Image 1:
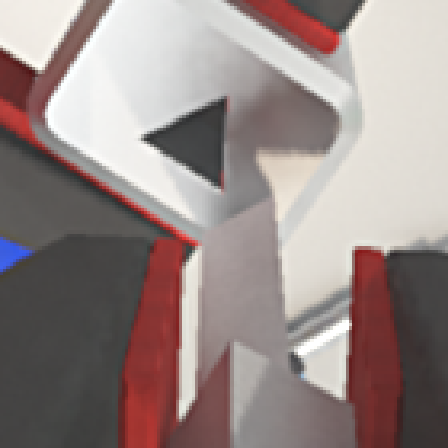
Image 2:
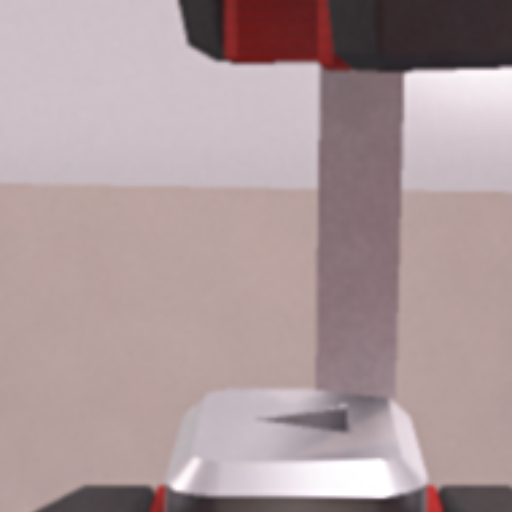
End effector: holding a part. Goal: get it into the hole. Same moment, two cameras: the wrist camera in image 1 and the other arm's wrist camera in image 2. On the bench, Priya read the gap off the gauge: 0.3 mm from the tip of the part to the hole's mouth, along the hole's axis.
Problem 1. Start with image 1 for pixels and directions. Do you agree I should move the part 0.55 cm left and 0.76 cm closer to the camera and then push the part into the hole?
No. Twist the part 2.7 degrees clockwise, as seen from its tail end. Then make that move, and guide it straight in.
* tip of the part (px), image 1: [250, 234]
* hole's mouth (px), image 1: [195, 142]
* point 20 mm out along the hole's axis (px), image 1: [183, 210]
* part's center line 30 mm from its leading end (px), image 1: [255, 375]
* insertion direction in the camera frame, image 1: [-0.01, -0.30, 0.95]
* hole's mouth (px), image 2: [316, 418]
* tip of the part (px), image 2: [365, 390]
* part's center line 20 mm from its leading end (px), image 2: [371, 144]
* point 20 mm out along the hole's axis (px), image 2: [317, 157]
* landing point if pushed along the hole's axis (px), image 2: [365, 394]
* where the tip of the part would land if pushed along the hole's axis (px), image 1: [250, 233]

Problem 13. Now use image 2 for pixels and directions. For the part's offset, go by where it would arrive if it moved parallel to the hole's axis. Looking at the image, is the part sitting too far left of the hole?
No
